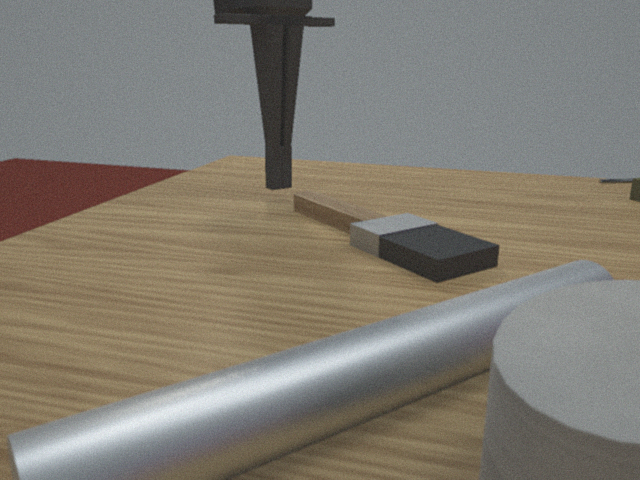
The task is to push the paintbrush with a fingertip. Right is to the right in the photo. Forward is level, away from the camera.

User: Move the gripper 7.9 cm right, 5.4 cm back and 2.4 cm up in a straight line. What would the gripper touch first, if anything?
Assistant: Nothing
